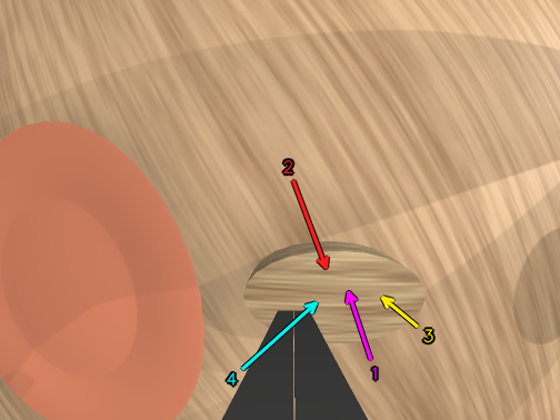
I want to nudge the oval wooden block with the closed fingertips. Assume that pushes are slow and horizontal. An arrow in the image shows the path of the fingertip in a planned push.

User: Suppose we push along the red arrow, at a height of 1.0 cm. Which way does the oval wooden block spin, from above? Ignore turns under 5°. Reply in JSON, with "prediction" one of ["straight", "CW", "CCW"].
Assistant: {"prediction": "straight"}

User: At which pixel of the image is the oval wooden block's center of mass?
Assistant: [333, 290]
